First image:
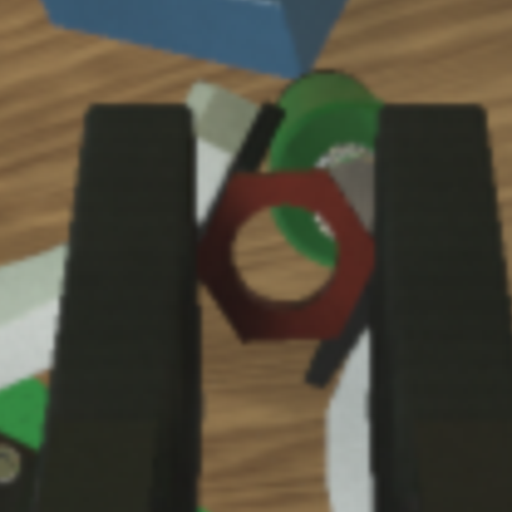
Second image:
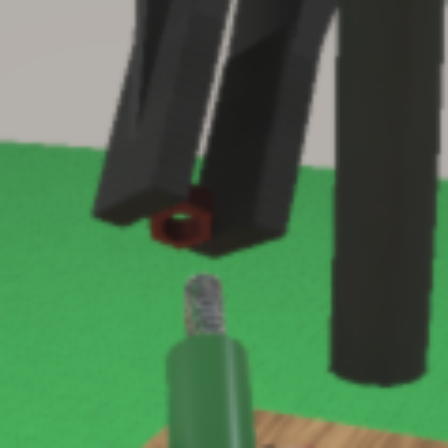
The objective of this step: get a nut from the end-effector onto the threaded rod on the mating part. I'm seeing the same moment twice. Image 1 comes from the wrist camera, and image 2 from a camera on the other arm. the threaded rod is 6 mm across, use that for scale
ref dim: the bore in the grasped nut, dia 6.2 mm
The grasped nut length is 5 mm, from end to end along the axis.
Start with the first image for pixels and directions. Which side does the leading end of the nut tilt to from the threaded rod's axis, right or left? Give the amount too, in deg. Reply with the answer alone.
0.0 deg
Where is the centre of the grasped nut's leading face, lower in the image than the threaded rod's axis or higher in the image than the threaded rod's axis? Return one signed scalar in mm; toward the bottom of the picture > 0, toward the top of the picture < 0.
2.3
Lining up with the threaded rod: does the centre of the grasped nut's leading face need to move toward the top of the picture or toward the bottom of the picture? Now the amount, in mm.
2.3 mm up
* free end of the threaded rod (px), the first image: (358, 200)
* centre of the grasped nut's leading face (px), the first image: (285, 250)
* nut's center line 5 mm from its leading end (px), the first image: (285, 258)
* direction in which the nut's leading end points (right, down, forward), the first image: [0.00, -0.12, 0.99]
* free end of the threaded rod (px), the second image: (202, 285)
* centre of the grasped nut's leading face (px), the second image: (181, 227)
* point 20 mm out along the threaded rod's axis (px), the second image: (197, 192)
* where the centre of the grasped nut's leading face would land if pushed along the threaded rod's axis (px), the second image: (183, 267)
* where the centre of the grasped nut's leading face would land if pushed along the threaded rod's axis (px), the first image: (285, 237)
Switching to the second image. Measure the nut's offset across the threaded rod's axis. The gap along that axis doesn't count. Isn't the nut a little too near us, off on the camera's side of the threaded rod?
Yes
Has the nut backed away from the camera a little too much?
No
